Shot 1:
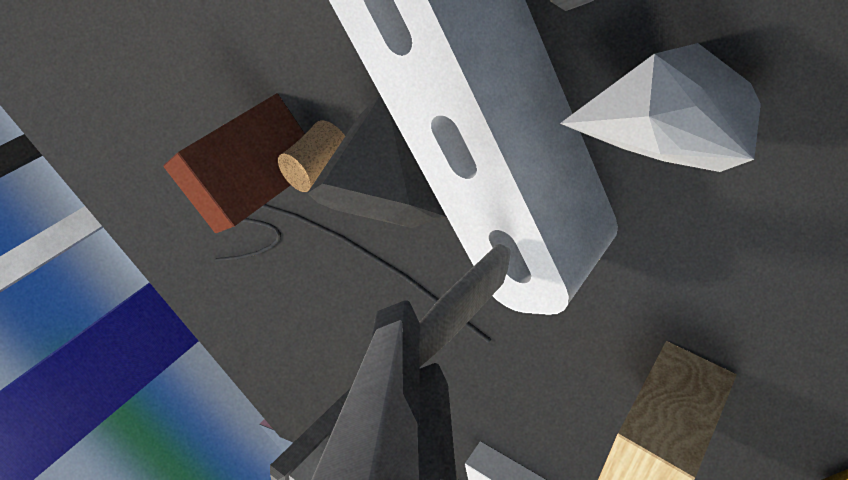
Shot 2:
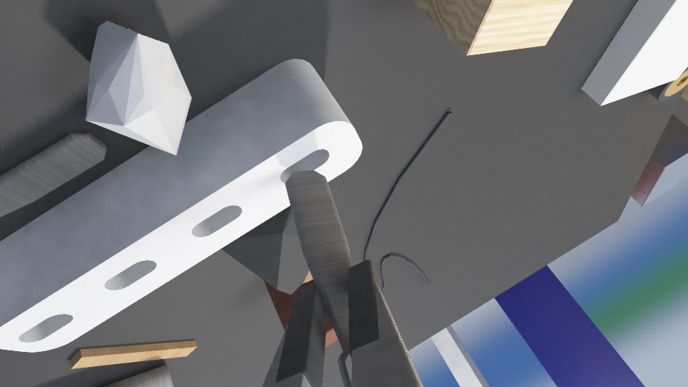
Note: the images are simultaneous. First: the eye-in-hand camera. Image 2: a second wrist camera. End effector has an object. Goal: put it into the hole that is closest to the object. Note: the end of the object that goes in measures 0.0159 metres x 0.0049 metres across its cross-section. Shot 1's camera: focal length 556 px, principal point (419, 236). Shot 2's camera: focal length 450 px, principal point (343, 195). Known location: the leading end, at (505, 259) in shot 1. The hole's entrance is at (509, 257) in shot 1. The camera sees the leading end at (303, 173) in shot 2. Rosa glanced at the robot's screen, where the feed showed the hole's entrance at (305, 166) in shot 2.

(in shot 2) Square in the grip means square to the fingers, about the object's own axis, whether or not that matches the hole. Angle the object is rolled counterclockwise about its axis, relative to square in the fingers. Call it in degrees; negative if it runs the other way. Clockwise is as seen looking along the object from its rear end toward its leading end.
-31
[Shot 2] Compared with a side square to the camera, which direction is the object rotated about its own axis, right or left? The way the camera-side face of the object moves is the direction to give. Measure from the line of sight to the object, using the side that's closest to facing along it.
Right
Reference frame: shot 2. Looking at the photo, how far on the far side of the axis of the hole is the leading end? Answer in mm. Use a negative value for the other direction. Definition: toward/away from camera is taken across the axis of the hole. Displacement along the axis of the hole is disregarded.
-1
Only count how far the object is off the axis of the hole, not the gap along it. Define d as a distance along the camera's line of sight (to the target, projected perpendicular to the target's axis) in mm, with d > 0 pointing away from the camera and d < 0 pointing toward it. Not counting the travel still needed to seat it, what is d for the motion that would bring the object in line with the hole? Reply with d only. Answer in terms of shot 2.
1
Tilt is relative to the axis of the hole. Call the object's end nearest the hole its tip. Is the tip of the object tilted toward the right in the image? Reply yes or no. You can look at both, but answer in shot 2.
yes
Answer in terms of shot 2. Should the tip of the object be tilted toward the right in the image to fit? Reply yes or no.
no
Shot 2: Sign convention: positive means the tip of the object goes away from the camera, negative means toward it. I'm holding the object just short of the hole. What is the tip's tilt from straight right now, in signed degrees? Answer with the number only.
7
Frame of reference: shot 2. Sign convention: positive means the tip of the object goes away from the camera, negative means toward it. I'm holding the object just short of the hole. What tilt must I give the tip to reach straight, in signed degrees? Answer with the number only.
-7
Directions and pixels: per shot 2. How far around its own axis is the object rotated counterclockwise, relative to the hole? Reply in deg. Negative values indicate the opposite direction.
-30
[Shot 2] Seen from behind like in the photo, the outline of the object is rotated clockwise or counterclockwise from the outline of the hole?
clockwise
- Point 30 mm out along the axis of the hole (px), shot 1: (457, 319)
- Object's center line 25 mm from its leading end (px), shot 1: (464, 300)
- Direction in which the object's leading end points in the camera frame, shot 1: [0.58, -0.45, 0.69]
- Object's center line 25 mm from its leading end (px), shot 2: (319, 225)
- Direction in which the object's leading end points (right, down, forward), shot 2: [-0.27, -0.76, 0.60]
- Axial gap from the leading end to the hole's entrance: 3 mm
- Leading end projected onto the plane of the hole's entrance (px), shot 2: (300, 167)
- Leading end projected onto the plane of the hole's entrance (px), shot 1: (510, 253)
